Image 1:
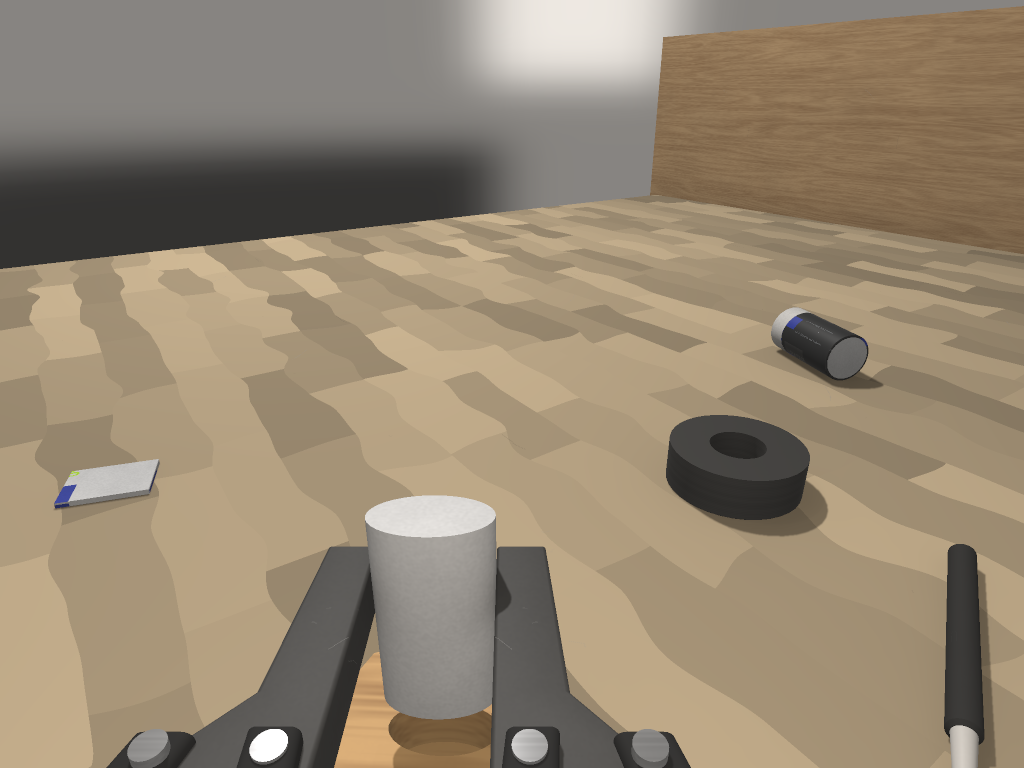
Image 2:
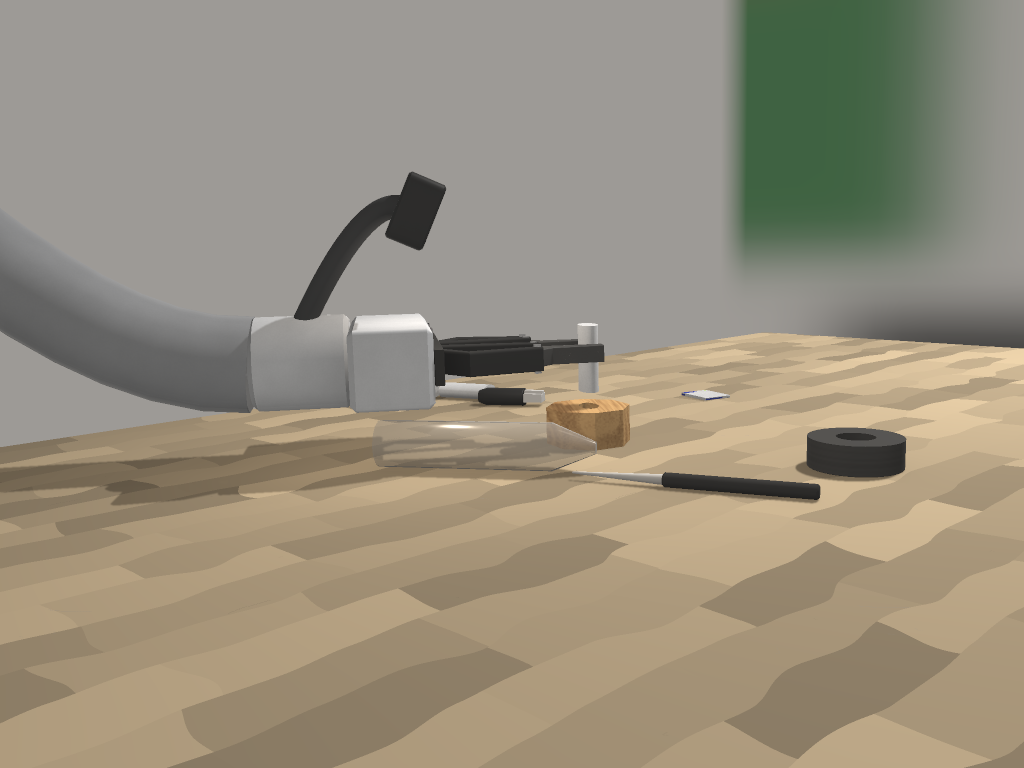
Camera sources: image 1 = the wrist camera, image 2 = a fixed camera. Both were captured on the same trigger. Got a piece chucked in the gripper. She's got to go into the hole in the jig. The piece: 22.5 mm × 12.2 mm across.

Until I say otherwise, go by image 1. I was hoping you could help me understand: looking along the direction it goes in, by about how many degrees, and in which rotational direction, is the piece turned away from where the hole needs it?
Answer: 3° counterclockwise
